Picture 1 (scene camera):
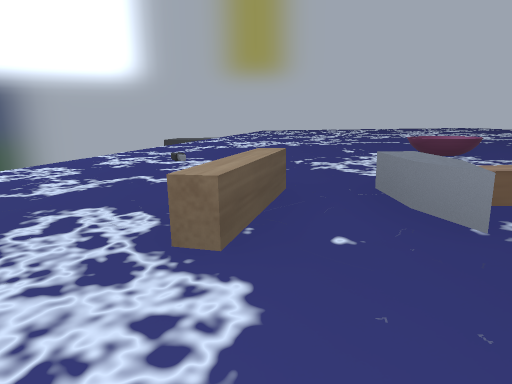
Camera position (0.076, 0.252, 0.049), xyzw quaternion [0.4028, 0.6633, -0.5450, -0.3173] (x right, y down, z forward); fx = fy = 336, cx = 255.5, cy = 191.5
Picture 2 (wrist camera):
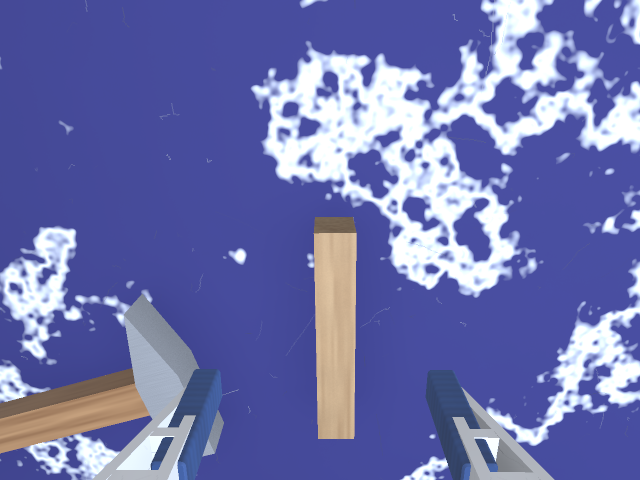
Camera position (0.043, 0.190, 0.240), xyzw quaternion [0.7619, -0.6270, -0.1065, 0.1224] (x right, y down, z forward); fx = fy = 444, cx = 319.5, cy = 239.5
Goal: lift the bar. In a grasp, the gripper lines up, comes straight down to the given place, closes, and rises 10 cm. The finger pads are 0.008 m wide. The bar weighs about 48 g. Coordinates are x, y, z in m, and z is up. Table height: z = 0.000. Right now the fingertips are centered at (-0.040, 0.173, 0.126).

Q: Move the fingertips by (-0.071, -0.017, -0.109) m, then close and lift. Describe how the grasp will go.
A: It's held firmly, and lifts cleanly.
